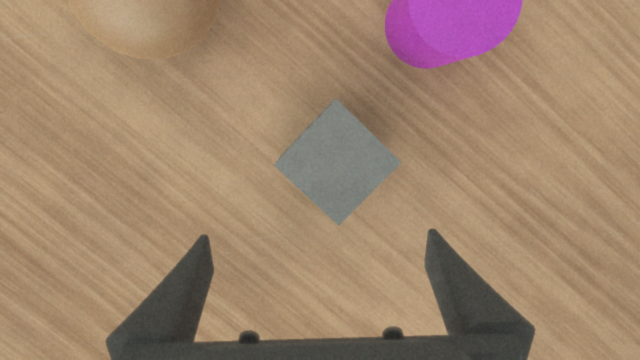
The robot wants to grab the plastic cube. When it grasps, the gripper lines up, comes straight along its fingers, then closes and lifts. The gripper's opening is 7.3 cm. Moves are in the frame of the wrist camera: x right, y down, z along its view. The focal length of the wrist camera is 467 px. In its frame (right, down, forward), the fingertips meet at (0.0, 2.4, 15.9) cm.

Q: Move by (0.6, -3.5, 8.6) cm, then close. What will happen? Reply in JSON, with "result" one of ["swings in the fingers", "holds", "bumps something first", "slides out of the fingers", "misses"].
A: {"result": "holds"}

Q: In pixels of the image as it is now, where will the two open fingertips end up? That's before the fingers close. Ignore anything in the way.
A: (260, 160) and (399, 157)

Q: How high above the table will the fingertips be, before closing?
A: 2.5 cm

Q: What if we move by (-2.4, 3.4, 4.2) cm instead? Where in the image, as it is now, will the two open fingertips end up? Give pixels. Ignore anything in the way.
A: (178, 316) and (347, 311)

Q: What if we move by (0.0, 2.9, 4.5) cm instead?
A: (235, 303) and (402, 299)

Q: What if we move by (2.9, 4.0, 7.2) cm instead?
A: (303, 310) and (451, 306)

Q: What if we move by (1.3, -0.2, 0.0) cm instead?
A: (248, 246) and (463, 241)

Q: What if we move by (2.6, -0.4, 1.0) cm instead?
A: (290, 238) and (492, 233)

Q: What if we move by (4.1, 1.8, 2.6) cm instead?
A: (330, 288) and (514, 283)
